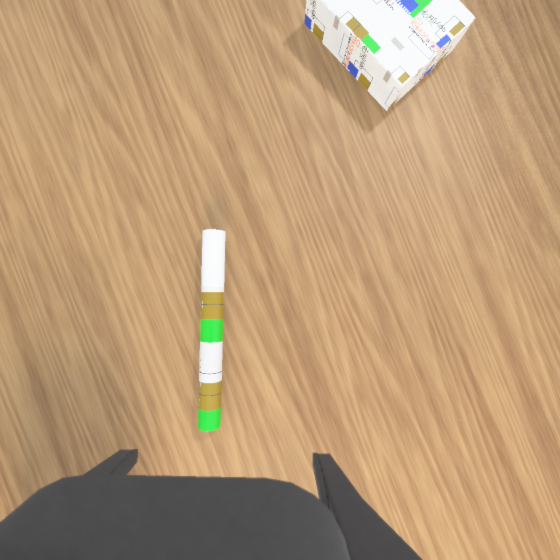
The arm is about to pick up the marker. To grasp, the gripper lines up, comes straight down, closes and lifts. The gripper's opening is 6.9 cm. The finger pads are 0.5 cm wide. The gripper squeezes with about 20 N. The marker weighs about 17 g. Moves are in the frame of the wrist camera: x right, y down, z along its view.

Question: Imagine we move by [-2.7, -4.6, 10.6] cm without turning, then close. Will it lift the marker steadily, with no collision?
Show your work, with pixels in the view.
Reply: Open fingertips: [164, 311] and [259, 313]
Their height above the table: 0.8 cm
Way in: clear.
The fingers overlap it by 0.8 cm from their tips.
Width at the pads: 1.5 cm
Once gripped, the pads press on it head-on.
Weight: about 17 g
Center of mass: [211, 327], 1.1 cm horizontally from the middle of where it's gripped
The pads can hold that.
Answer: Yes.

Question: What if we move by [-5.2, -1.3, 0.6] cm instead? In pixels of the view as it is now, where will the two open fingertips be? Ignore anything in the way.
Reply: [19, 416] and [186, 420]

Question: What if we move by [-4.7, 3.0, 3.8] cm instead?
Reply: [78, 474] and [213, 477]

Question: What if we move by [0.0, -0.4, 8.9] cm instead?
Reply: [196, 376] and [299, 379]
